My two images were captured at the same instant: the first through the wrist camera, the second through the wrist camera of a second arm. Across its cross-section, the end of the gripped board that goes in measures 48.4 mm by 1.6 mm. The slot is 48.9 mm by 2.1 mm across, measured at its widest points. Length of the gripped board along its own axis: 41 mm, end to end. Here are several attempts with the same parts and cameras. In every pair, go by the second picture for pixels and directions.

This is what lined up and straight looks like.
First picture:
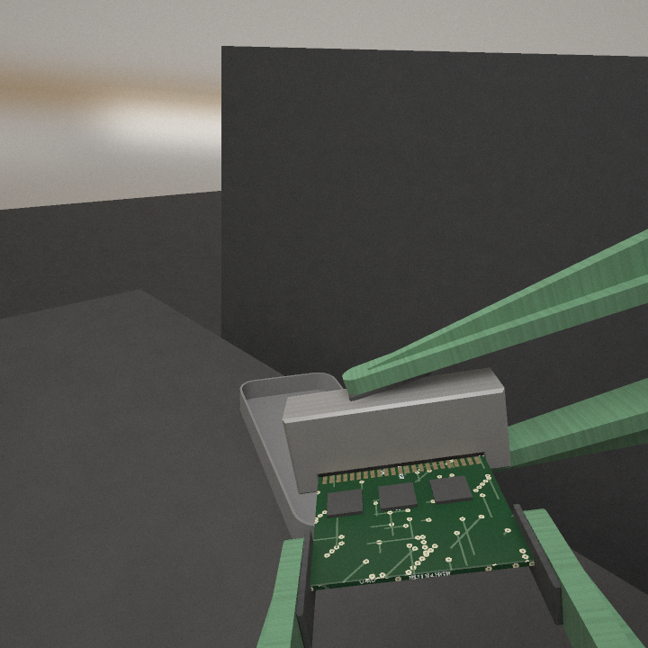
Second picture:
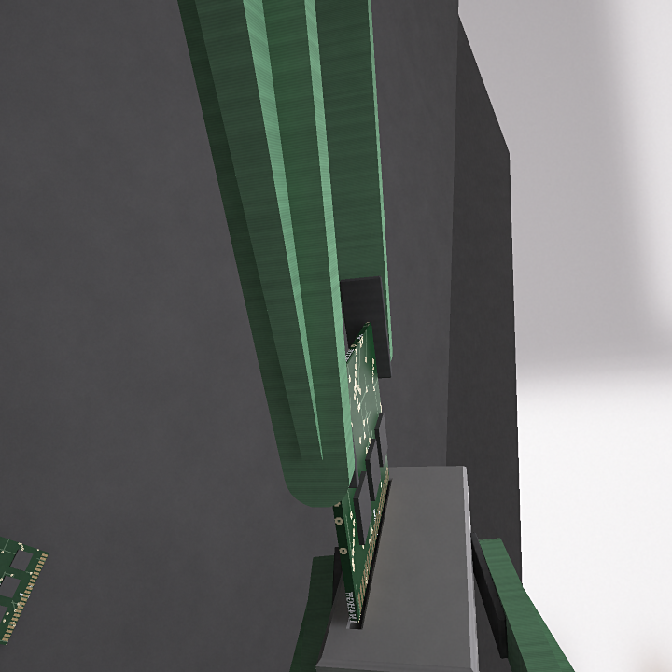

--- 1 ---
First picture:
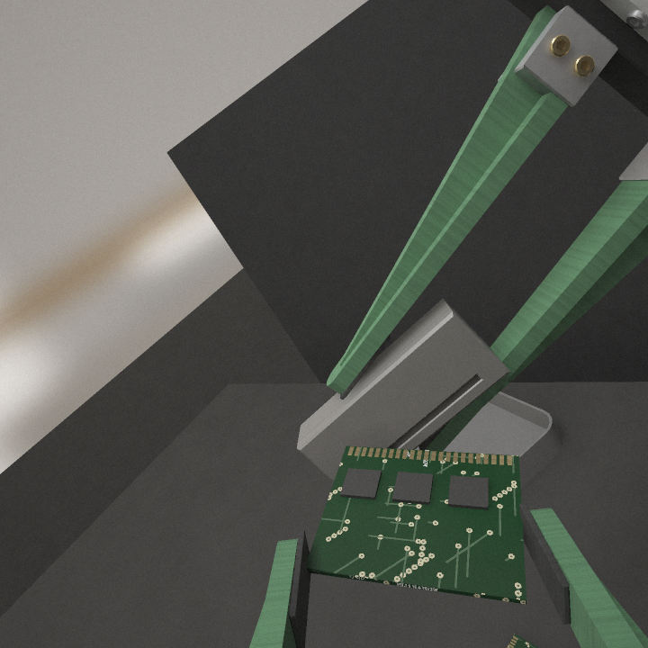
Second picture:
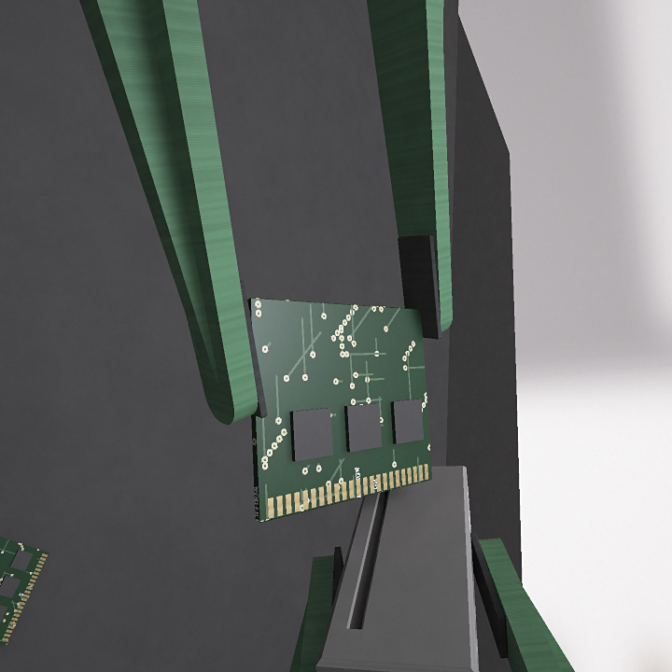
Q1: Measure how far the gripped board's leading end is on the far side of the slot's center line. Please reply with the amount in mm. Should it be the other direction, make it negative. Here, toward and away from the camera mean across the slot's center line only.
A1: 0.4

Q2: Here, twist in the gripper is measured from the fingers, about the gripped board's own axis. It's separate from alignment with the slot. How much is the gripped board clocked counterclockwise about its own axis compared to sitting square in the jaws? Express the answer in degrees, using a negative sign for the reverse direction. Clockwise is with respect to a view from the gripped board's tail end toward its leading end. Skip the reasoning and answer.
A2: 0

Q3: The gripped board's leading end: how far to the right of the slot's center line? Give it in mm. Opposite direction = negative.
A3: -2.7

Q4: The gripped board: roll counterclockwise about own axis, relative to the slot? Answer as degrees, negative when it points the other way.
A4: -36

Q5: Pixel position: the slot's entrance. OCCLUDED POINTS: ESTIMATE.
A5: (373, 538)

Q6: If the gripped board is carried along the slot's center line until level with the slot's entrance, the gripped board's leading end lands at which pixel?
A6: (361, 538)

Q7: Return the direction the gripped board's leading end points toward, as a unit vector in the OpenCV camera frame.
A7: [0.05, 1.00, -0.08]

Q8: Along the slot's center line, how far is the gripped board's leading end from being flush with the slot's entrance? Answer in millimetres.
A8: 10.0 mm

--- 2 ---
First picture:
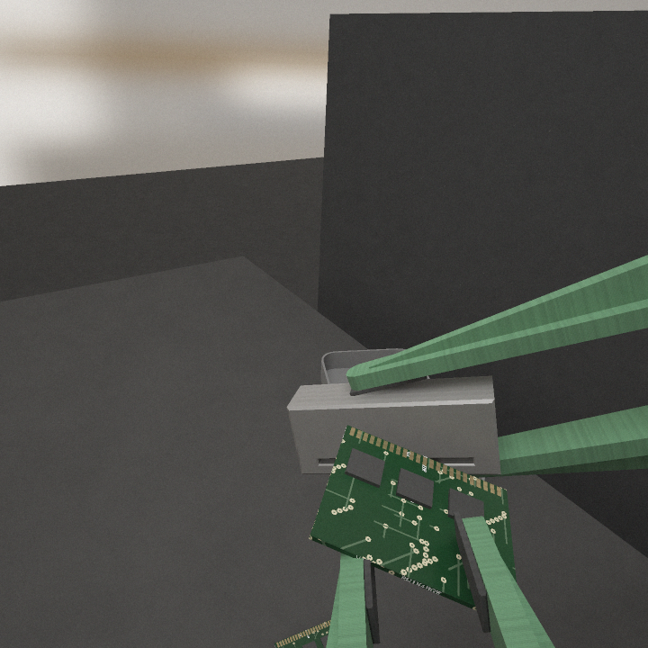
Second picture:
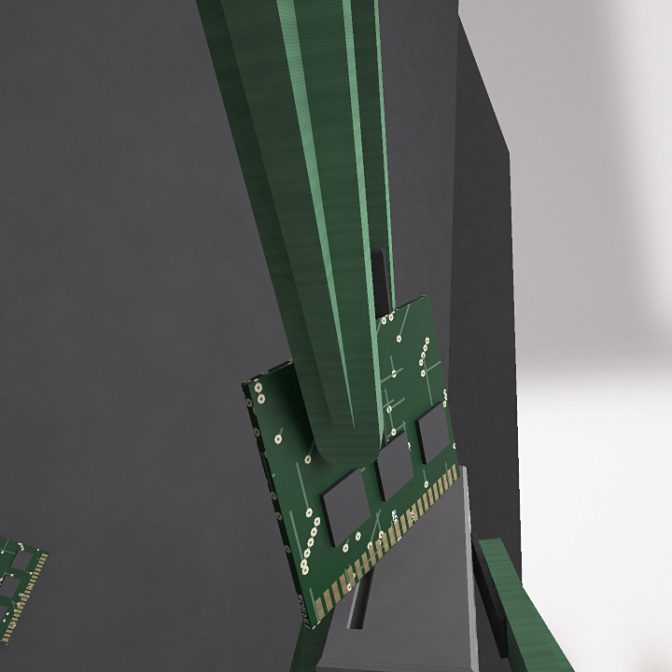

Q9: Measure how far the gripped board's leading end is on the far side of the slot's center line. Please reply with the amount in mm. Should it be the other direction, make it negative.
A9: -12.6

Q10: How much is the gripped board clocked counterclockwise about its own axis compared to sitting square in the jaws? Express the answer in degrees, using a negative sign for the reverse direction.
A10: -28

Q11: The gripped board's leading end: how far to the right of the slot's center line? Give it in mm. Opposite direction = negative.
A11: 4.3

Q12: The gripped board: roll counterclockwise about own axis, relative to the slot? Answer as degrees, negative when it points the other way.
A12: -29

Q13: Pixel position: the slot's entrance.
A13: (373, 538)

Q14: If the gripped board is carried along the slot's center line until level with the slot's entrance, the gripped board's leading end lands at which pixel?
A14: (400, 576)

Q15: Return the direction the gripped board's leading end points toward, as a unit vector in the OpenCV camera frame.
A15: [0.21, 0.95, 0.23]

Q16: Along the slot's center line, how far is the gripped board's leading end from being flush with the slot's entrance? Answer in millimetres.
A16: 8.2 mm

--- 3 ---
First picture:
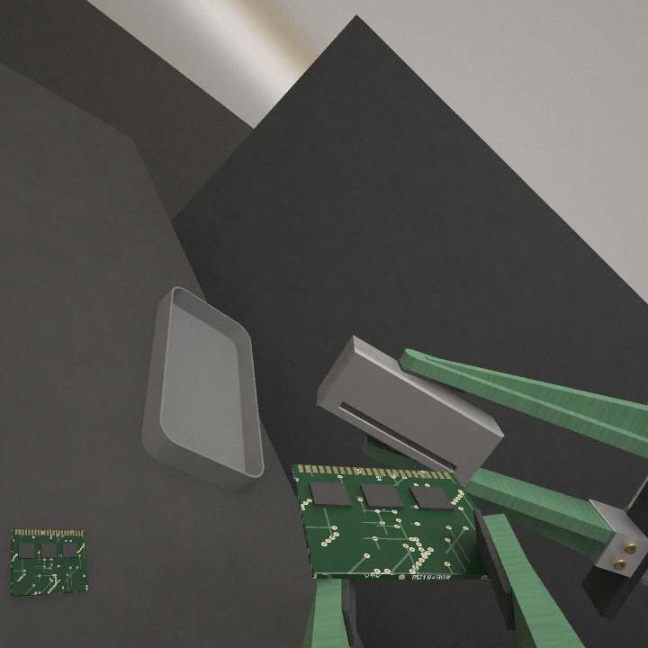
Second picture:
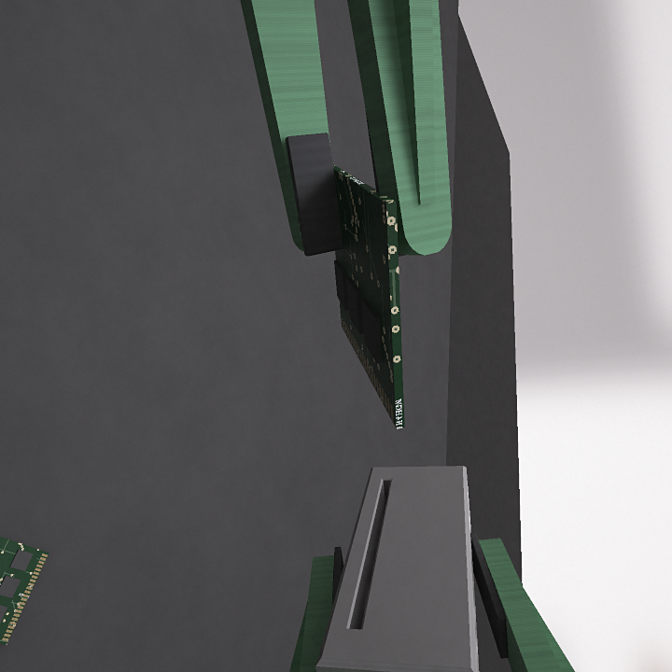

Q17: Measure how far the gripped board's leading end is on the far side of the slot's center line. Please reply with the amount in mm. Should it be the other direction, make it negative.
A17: 13.3

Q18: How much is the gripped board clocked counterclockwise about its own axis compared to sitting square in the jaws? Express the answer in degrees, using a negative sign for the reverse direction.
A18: -19

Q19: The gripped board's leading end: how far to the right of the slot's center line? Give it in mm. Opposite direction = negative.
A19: 3.2

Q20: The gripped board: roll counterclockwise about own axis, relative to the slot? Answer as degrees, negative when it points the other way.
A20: 22

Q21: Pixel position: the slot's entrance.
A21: (373, 538)

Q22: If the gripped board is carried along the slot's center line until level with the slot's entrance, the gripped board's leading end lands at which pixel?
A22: (383, 502)

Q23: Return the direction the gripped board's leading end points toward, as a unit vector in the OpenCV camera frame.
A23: [0.09, 0.90, 0.42]

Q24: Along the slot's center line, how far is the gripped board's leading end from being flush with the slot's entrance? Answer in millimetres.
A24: 33.9 mm

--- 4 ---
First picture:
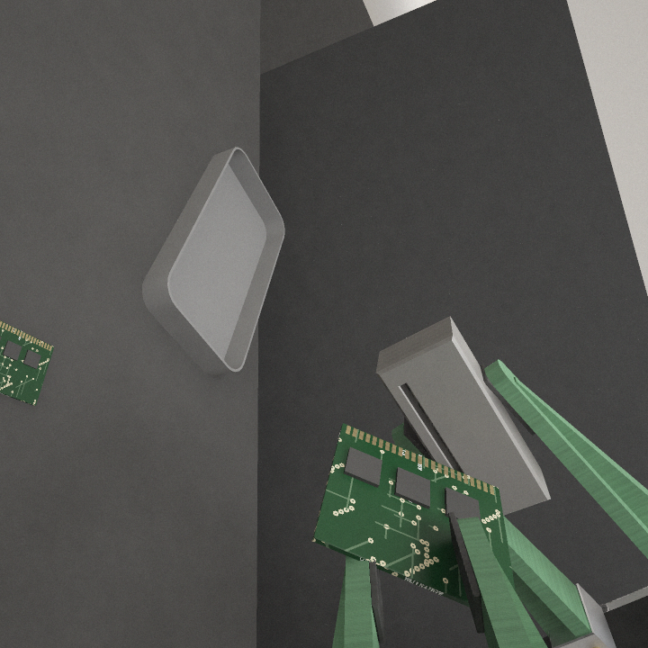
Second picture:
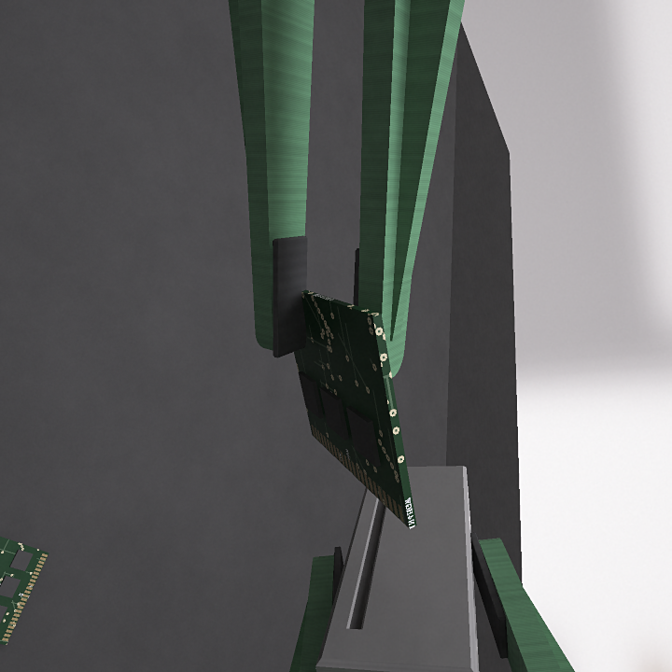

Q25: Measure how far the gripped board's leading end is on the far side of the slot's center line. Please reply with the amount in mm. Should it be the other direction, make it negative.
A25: 7.9

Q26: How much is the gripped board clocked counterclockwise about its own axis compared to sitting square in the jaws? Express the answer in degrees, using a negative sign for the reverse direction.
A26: -30

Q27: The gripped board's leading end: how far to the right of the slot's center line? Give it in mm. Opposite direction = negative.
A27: -2.2

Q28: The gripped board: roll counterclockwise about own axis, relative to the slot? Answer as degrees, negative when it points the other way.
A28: 36

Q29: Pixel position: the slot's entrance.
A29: (373, 538)

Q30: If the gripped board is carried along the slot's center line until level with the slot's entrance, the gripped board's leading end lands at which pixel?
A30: (361, 518)

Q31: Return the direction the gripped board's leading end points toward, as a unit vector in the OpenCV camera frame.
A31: [0.18, 0.94, 0.28]

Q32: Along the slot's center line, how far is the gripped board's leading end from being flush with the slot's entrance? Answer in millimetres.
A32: 11.6 mm
